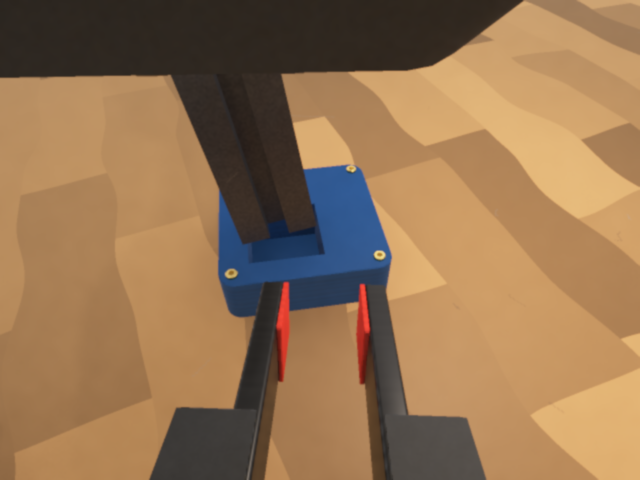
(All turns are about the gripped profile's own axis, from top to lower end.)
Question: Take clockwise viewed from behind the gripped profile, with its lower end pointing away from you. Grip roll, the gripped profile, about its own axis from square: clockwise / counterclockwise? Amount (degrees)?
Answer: Counterclockwise, 2.3°

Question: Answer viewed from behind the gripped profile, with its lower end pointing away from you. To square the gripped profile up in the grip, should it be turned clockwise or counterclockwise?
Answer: Clockwise
